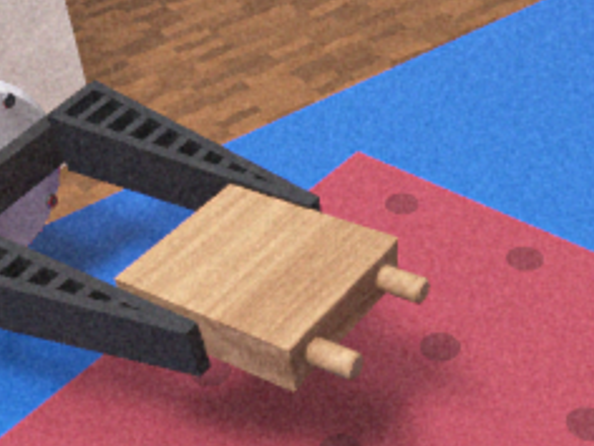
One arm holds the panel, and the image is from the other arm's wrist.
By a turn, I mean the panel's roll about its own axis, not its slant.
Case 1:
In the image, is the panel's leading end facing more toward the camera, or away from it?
Toward
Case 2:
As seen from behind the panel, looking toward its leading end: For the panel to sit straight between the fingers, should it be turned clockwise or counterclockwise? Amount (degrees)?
Clockwise, 5°
